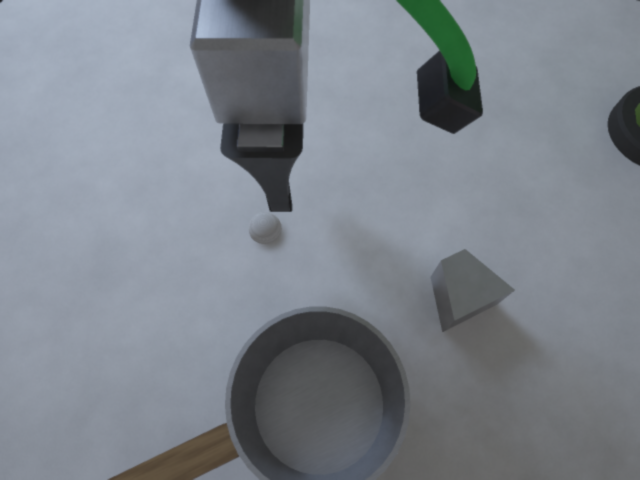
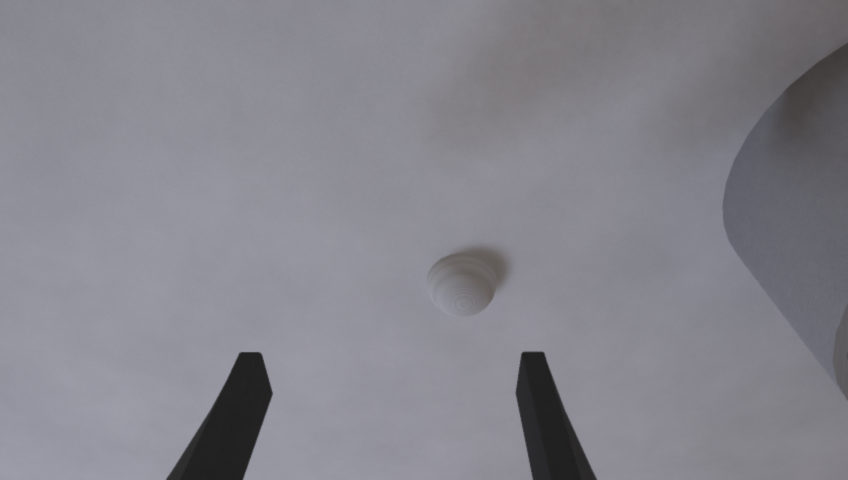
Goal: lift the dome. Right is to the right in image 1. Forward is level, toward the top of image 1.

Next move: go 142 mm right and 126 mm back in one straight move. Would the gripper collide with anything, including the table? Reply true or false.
false
